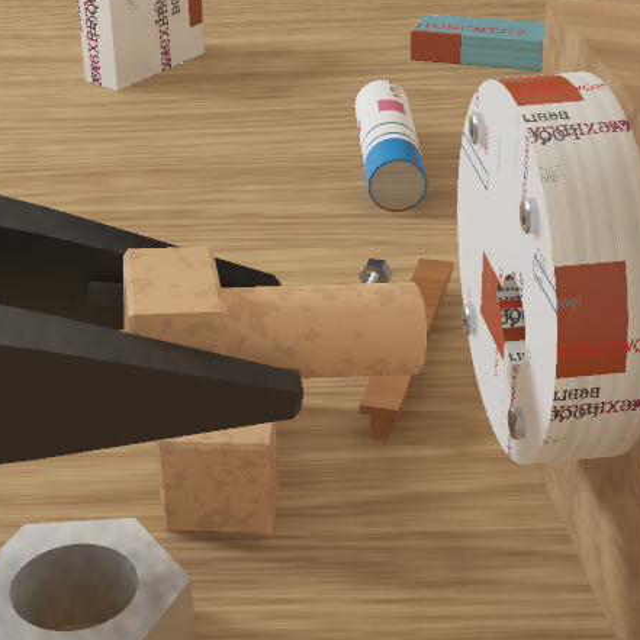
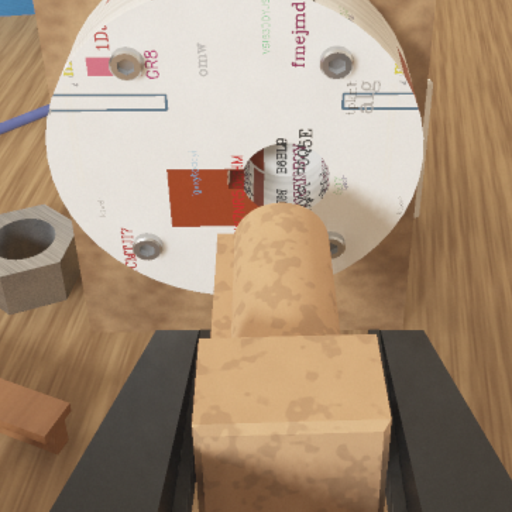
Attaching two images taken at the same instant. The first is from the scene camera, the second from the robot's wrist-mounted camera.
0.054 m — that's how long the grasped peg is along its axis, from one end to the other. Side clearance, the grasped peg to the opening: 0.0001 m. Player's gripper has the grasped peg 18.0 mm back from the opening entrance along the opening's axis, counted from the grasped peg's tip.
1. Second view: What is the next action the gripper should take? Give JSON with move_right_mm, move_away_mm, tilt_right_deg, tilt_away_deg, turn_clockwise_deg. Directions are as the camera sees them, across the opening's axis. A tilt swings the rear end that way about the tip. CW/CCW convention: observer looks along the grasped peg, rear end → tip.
{"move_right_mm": 1.1, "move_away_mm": -0.4, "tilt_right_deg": -1, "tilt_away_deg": 4, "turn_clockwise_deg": 0}
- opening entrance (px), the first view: [512, 320]
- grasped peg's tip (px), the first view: [416, 328]
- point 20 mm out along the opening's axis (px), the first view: [406, 330]
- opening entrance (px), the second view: [286, 179]
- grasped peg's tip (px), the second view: [281, 240]
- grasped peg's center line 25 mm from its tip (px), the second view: [285, 336]
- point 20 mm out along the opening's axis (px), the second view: [287, 246]
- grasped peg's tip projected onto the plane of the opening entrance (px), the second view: [280, 180]
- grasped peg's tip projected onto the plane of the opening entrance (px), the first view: [511, 319]

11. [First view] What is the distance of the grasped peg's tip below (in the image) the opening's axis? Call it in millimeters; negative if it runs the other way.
0

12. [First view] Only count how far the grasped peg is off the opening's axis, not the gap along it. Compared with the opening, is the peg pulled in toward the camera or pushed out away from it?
Pushed out

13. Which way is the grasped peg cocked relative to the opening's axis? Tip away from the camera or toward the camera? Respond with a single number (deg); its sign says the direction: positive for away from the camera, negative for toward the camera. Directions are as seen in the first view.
3
